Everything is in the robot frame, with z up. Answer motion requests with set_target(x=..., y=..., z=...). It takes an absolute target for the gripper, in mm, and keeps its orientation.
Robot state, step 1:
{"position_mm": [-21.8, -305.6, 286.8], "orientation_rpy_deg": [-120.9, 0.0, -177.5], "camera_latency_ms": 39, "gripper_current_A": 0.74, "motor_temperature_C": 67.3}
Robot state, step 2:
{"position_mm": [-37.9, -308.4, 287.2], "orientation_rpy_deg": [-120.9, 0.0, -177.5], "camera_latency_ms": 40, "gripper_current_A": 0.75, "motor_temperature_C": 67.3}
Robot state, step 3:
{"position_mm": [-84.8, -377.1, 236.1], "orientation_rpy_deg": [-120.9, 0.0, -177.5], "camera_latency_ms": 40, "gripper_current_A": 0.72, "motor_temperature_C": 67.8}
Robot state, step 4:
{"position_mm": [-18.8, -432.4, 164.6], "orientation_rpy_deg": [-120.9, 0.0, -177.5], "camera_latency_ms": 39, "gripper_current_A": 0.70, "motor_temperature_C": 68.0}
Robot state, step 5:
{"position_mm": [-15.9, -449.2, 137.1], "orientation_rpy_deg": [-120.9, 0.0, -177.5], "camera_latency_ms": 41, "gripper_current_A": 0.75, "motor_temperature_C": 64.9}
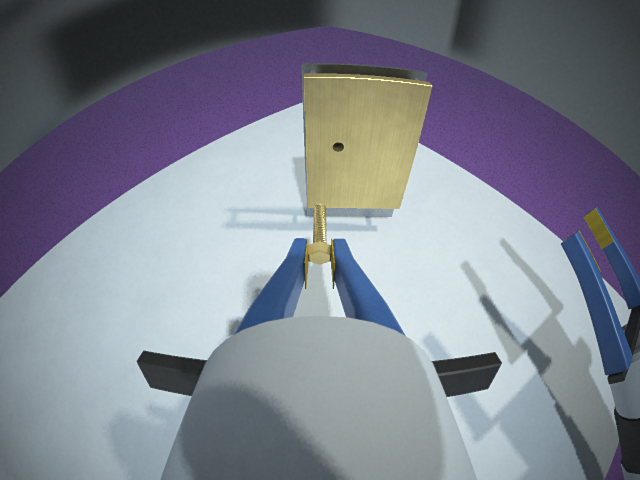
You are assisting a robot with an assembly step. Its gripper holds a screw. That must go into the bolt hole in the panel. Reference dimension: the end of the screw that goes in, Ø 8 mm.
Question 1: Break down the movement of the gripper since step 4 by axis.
[2.9, -16.8, -27.5]
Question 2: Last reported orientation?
[-120.9, 0.0, -177.5]
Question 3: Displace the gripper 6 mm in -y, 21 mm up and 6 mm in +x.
set_target(x=-9.9, y=-455.2, z=158.1)
